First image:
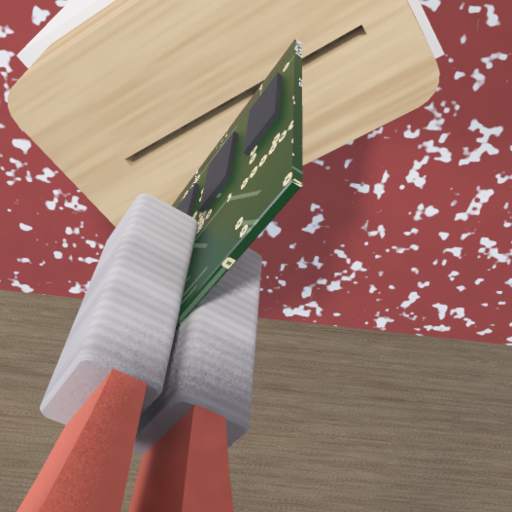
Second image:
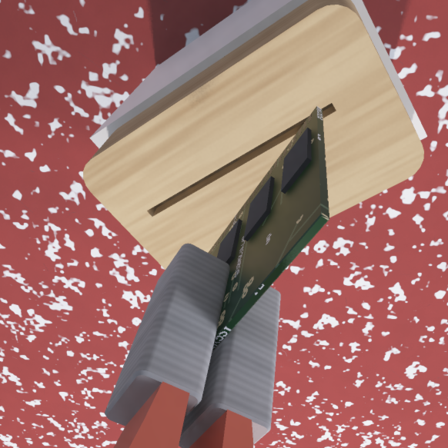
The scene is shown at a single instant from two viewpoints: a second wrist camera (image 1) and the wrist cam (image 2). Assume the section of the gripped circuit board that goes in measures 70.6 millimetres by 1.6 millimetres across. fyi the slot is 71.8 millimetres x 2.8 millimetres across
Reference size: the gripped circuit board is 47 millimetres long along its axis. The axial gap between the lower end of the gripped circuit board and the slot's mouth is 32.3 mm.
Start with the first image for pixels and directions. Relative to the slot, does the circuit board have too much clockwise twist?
No.

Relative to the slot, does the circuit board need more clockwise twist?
Yes.

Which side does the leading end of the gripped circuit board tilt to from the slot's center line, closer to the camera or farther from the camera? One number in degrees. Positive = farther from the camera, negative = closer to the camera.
0

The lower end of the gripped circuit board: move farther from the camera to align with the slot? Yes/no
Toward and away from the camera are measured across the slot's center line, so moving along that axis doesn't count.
no

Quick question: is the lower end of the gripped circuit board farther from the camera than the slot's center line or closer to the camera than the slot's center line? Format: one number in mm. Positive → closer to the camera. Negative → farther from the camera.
-2
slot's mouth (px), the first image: (237, 101)
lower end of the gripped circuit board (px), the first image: (200, 172)
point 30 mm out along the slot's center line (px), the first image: (225, 163)
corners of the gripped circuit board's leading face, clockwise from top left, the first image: (290, 44), (297, 49), (130, 271), (124, 268)
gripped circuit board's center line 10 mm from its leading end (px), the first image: (193, 199)
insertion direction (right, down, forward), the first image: [0.02, -0.58, 0.81]
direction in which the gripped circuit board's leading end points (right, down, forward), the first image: [0.02, -0.58, 0.81]
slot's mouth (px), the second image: (234, 164)
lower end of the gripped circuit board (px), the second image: (239, 215)
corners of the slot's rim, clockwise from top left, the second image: (147, 210), (330, 103), (335, 111), (152, 216)
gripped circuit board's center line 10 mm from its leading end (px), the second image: (234, 236)
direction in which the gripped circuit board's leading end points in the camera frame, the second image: [0.02, -0.59, 0.81]
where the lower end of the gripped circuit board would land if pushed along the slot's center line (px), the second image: (251, 162)
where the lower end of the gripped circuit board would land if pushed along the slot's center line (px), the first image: (217, 103)
